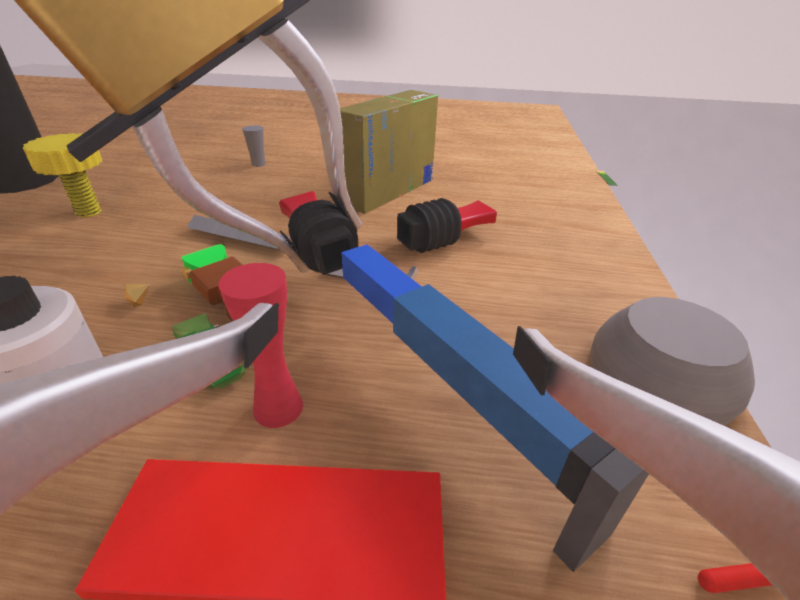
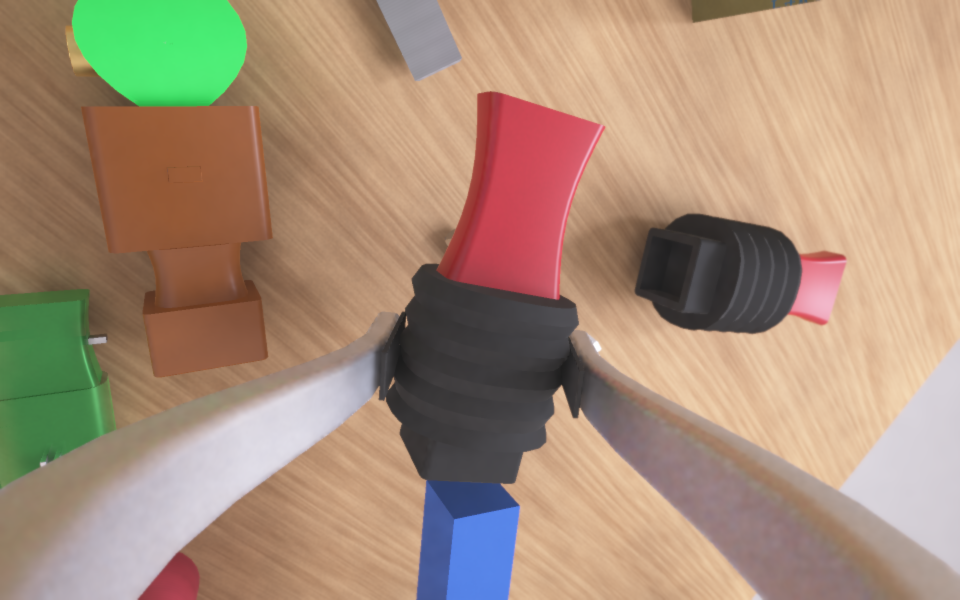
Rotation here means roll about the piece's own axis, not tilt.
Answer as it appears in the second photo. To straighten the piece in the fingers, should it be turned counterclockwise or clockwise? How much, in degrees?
Clockwise, 20 degrees
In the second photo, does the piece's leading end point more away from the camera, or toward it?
Away
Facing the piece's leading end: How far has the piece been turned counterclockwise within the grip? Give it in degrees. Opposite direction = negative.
-20
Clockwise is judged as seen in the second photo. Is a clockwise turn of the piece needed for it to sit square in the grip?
Yes
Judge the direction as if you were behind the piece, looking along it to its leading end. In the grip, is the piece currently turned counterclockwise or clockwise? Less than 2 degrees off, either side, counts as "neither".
Counterclockwise
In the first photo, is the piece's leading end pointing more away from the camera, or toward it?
Toward
